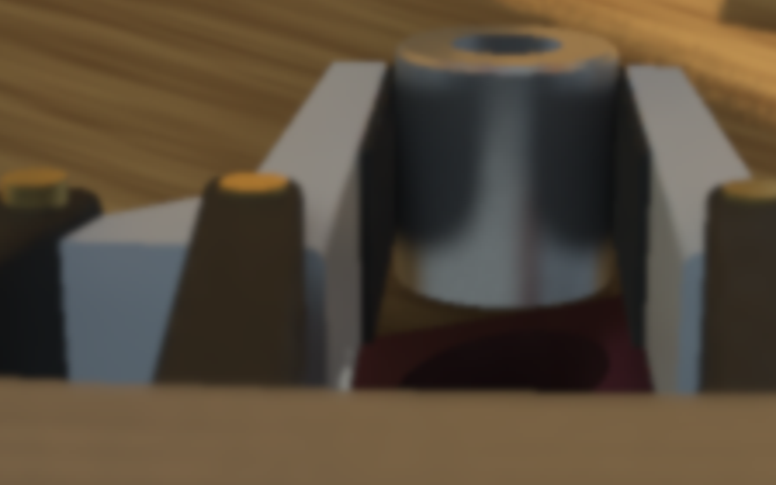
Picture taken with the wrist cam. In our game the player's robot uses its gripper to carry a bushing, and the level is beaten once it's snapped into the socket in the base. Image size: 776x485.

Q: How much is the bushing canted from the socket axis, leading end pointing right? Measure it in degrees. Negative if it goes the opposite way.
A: -11
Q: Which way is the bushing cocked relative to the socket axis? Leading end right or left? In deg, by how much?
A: left, 11°
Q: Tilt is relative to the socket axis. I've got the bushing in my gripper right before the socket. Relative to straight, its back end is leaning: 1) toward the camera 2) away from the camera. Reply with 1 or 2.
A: 2
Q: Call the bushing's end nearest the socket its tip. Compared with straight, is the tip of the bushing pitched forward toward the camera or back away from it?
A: The tip is pitched forward toward the camera.
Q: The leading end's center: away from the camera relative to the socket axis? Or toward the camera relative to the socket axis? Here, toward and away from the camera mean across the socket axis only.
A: away
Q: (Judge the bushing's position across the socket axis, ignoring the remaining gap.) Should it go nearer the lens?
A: Yes
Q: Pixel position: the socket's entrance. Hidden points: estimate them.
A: (501, 378)
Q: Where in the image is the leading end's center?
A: (503, 270)
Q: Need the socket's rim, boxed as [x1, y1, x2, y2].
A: [394, 329, 609, 432]
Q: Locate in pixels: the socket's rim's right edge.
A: (608, 356)
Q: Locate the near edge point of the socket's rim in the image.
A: (510, 428)
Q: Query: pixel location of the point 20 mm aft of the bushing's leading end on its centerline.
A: (506, 69)
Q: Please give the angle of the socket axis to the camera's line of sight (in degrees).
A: 64°
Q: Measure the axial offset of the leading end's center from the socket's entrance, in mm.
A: 10.1 mm
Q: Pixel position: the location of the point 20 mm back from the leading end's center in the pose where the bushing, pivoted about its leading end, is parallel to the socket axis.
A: (464, 76)
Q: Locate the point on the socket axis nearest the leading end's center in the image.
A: (482, 285)
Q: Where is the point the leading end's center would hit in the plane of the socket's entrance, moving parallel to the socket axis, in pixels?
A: (522, 362)
